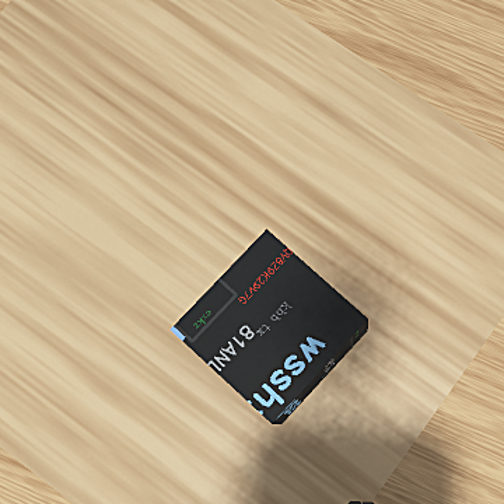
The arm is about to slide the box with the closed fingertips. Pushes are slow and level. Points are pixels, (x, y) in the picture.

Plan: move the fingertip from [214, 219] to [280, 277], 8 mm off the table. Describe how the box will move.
It slides, and turns clockwise by about 30° (seen from above).
